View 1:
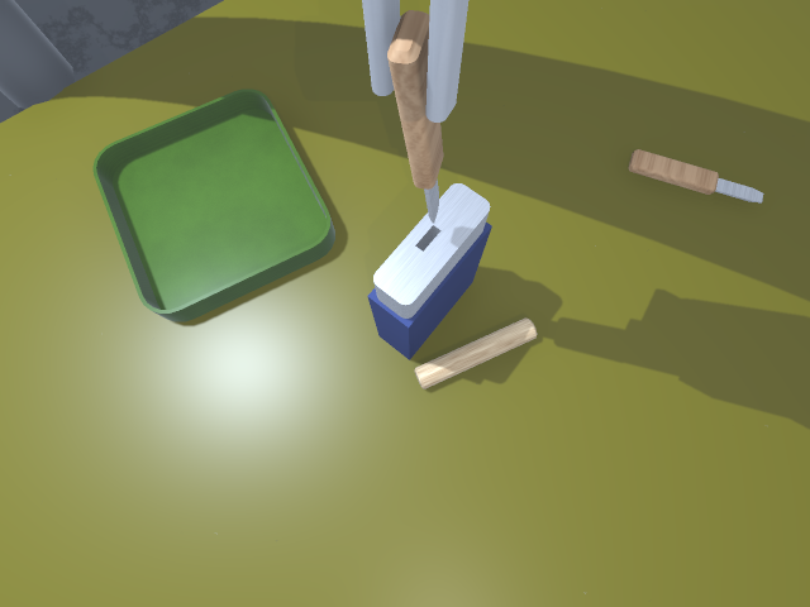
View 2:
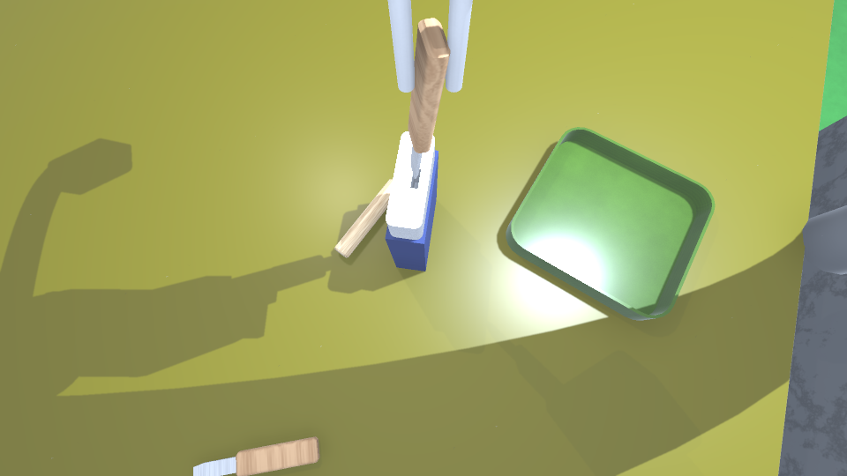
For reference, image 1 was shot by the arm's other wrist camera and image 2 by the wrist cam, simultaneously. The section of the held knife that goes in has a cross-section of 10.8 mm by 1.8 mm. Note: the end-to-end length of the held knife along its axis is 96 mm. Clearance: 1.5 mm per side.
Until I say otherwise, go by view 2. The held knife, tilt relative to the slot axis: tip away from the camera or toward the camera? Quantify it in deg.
1° toward
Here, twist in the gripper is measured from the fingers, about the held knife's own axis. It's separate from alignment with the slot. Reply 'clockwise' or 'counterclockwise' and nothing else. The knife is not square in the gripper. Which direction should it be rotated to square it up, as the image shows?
clockwise
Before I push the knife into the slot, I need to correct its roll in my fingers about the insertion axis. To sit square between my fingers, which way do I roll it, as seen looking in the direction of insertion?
Clockwise
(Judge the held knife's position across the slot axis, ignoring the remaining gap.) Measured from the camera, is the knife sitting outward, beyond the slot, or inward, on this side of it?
Inward
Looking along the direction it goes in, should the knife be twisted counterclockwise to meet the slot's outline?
No.
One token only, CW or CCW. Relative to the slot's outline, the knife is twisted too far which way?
CCW
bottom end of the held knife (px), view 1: (435, 215)
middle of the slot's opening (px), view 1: (428, 238)
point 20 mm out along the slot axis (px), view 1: (429, 218)
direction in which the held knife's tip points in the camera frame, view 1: [0.13, 0.32, 0.94]
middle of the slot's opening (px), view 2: (415, 178)
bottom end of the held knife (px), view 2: (413, 173)
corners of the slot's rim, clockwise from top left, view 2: (413, 168), (421, 169), (417, 188), (410, 187)
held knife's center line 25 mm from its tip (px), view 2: (417, 149)
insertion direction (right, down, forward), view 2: [0.02, 0.30, 0.96]
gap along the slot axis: 16 mm
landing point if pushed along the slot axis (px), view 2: (414, 184)
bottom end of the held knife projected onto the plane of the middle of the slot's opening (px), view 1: (434, 231)
